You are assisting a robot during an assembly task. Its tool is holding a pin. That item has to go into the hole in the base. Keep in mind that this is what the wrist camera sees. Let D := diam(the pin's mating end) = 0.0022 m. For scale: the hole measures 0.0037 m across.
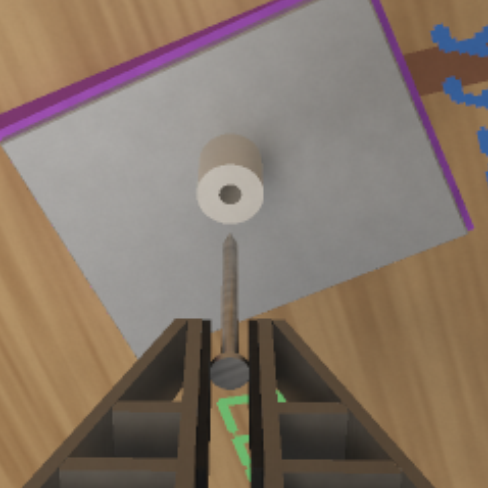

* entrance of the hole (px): (230, 194)
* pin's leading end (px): (230, 234)
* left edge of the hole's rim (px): (218, 194)
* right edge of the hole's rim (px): (241, 194)
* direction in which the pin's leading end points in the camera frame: [0.02, -0.43, 0.90]
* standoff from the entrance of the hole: 12 mm
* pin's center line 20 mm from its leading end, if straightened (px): (229, 310)
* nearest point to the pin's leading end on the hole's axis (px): (230, 230)
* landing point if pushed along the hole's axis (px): (230, 197)
